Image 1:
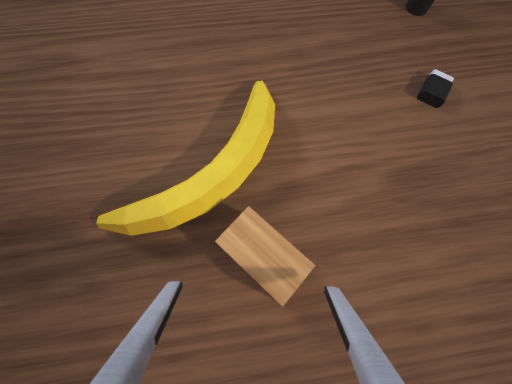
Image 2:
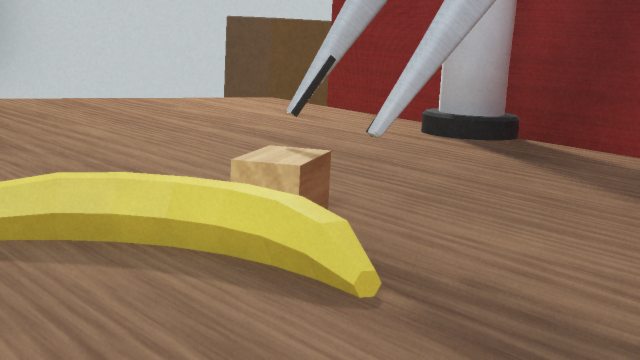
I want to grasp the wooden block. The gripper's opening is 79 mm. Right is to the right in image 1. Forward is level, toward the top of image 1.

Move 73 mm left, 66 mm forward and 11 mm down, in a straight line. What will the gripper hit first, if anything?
Nothing

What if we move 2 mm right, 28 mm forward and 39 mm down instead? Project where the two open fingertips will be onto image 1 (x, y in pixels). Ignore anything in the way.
(202, 241) and (308, 245)

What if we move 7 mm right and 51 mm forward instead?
(202, 196) and (329, 201)

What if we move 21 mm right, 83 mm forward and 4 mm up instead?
(224, 147) and (346, 152)

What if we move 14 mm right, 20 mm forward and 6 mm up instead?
(207, 245) and (348, 250)

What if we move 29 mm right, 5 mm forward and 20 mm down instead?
(237, 273) and (360, 278)

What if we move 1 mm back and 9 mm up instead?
(177, 286) and (329, 291)
